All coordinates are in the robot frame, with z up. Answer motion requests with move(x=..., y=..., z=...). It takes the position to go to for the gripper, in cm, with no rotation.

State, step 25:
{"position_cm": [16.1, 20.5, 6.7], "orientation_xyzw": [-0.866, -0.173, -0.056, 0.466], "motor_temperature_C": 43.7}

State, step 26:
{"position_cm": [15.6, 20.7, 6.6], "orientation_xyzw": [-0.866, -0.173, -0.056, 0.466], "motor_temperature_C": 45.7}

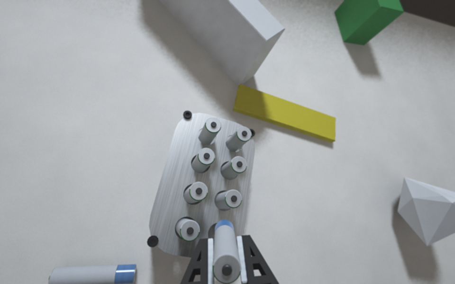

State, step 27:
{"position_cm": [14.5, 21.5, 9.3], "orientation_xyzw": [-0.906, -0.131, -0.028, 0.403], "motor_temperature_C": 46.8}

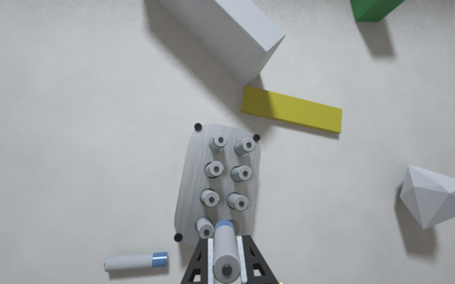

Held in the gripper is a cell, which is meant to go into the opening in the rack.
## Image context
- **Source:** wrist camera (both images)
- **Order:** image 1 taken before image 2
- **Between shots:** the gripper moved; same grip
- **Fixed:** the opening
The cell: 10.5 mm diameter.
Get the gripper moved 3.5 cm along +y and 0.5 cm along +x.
move(x=15.0, y=25.0, z=9.3)
